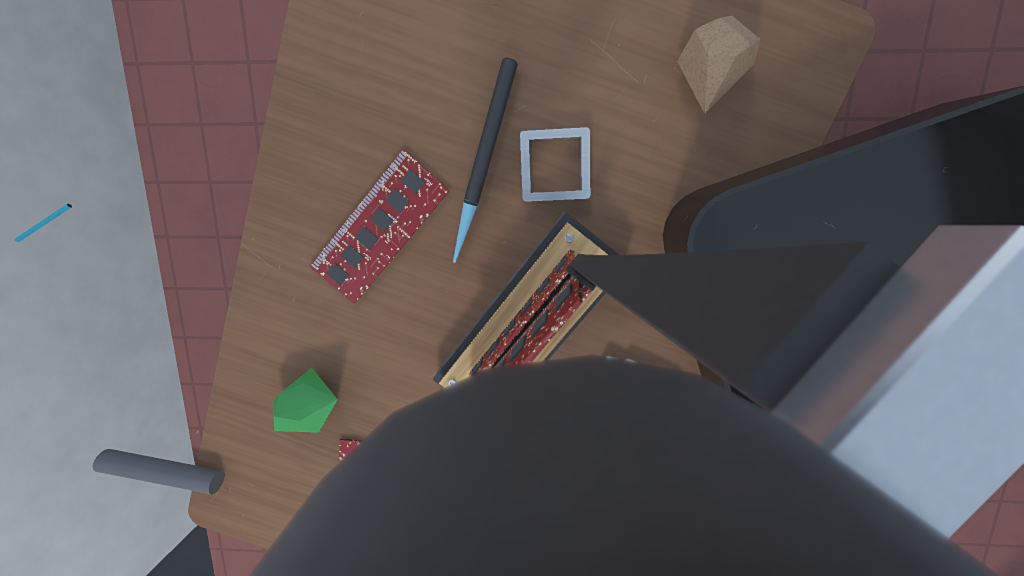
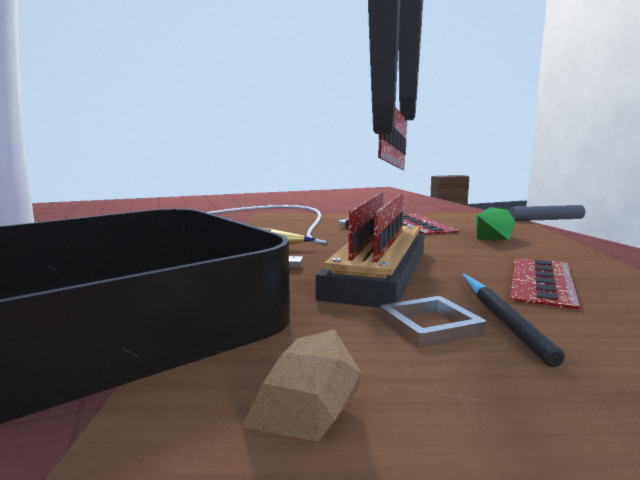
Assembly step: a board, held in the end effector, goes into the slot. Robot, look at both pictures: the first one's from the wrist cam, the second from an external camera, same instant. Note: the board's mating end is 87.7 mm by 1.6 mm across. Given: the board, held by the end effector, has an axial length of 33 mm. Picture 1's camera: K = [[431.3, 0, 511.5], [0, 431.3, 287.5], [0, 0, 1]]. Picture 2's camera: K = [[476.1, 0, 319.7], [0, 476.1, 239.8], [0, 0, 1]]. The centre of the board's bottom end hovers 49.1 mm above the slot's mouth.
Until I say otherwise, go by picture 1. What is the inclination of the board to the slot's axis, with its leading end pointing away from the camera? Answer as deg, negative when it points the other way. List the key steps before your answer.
Leading end at (514, 346)
10 mm back along its center line: (510, 358)
If it were straight, that would be at (512, 355)
The difference has a component of 3.0 px away from the camera
At about 2.34 px/mm, that's 3.0 / 2.34 = 1.3 mm
Its tail end leans asin(1.3 / 10) = 7° that way, so its leading end points towards the camera
Answer: -7
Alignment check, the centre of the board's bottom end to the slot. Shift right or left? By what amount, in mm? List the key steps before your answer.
Leading end at (514, 346), slot at (529, 323)
Gap along the axis ≈ 49.1 mm
Pushed straight in, it lands at (519, 314)
Its miss has a component of 11.6 px left
Scale that way ≈ 1.87 px/mm
Offset = 11.6 / 1.87 = 6.2 mm
Answer: 6.2 mm right
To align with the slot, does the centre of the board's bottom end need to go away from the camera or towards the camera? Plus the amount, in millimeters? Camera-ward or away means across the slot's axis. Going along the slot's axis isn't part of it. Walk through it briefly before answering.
Picture 1: leading end at (514, 346), slot at (529, 323)
Picture 2: leading end at (393, 164), slot at (378, 243)
Let g be the gap along the axis, d the offset away from picture 1's camera, and s the offset to the right in picture 1
s ≈ -6.2 mm
In picture 1 it looks 10.3 mm out along the axis: 0.3 g + 0.95 d + 0.04 s = 10.3
In picture 2 it looks 47.3 mm out along the axis: 0.97 g + 0.22 d - 0.08 s = 47.3
Solving: g = 49.3 mm, d = -4.5 mm
Answer: 4.5 mm away
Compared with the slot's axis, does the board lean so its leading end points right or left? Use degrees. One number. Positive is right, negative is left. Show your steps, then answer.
Leading end at (514, 346)
10 mm back along its center line: (510, 358)
If it were straight, that would be at (512, 355)
The difference has a component of 2.1 px left
At about 2.49 px/mm, that's 2.1 / 2.49 = 0.8 mm
Its tail end leans asin(0.8 / 10) = 5° that way, so its leading end points right
Answer: 5
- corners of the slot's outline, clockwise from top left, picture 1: (579, 260), (582, 263), (484, 381), (481, 379)
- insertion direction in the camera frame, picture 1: [0.06, -0.22, 0.97]
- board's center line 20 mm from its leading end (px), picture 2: (395, 131)
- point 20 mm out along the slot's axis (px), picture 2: (379, 211)
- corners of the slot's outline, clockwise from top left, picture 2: (389, 229), (392, 229), (364, 260), (360, 260)
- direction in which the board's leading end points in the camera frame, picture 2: [-0.05, 1.00, 0.09]
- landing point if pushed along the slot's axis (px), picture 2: (390, 244)
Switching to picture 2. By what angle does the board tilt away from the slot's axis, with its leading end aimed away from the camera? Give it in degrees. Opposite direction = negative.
-9
